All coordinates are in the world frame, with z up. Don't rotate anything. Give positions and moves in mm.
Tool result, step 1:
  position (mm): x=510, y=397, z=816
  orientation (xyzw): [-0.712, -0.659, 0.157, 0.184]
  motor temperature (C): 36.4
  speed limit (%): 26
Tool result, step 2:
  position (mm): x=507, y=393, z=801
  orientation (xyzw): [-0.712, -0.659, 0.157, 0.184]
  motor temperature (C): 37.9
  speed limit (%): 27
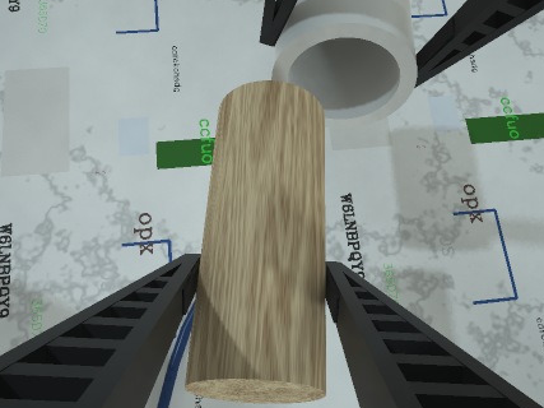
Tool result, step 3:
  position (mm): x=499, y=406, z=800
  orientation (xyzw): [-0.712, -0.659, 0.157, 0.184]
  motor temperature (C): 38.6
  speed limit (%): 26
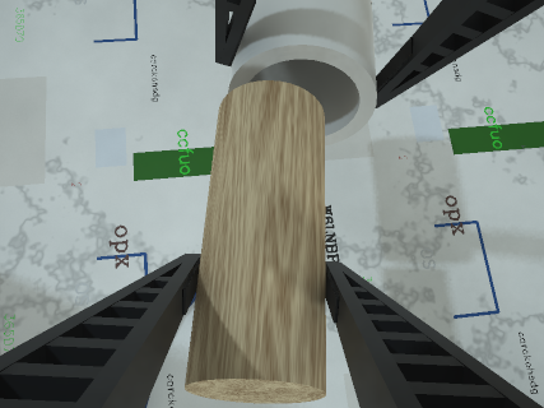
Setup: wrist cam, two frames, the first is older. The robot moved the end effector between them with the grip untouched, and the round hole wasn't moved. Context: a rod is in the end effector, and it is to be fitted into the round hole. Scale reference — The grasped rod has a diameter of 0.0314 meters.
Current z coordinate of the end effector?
800
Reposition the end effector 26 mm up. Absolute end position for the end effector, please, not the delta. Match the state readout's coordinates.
x=499, y=406, z=826
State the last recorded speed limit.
26%
